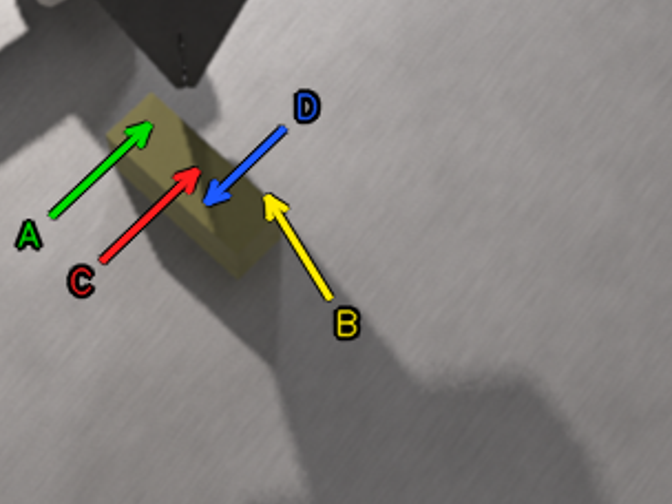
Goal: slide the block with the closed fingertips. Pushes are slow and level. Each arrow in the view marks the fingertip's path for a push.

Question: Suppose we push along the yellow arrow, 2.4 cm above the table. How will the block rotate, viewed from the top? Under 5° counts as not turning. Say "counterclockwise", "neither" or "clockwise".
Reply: counterclockwise
